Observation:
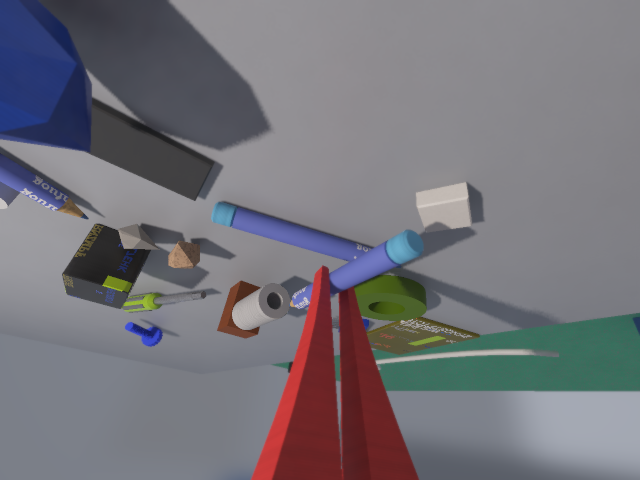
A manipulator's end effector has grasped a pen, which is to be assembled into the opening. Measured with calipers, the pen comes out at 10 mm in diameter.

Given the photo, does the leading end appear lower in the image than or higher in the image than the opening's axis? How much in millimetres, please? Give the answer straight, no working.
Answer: lower, 6.3 mm
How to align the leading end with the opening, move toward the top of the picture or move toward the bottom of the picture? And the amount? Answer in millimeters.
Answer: up, 6.3 mm
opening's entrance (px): [274, 300]
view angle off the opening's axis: 29°
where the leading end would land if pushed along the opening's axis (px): [284, 307]
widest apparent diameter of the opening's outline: 18 px
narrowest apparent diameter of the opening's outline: 16 px
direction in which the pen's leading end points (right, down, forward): [-0.52, 0.38, 0.76]
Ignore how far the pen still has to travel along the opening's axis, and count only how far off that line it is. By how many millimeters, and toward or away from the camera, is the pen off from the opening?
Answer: 4.3 mm away from the camera.
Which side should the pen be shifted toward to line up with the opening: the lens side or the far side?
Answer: the lens side
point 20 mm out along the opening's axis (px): [291, 292]
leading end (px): [289, 305]
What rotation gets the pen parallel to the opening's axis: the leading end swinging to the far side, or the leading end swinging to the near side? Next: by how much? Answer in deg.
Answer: near side, 3°
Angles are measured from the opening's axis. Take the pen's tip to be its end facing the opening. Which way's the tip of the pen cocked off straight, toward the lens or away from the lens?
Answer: Away
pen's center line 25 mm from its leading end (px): [310, 294]
